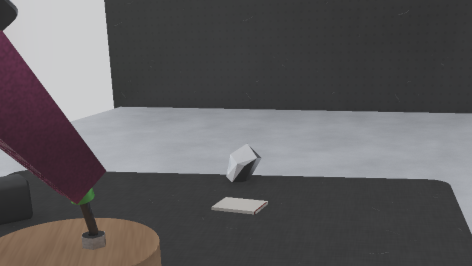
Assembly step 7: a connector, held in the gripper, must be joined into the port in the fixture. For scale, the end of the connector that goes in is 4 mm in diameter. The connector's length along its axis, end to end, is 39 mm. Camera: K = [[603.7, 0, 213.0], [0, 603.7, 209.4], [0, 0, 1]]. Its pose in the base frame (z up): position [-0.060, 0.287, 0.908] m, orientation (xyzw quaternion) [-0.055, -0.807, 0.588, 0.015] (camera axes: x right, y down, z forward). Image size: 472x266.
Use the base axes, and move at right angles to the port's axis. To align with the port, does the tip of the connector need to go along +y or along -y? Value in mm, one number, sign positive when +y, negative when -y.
-1.0
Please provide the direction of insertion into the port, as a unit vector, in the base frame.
[0.00, 0.00, -1.00]
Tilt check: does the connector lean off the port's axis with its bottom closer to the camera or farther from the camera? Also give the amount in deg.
15.2° farther
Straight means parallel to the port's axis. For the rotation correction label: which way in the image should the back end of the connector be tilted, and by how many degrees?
Right, 9.9°
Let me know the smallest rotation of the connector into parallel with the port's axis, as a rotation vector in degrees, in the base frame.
[16, -8, 0]
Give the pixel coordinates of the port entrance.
[93, 234]
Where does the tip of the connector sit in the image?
[94, 233]
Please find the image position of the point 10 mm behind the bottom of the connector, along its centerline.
[87, 213]
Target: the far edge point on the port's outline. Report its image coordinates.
[93, 232]
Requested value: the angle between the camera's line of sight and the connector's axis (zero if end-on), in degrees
56.1
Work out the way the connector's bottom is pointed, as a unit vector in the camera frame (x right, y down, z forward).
[0.15, 0.81, 0.57]
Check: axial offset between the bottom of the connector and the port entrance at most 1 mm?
yes
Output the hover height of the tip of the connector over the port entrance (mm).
0.9
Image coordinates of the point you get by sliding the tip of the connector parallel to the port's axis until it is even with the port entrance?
[94, 235]
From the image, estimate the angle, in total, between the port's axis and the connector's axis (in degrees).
18.0
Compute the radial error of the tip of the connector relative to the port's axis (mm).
1.1
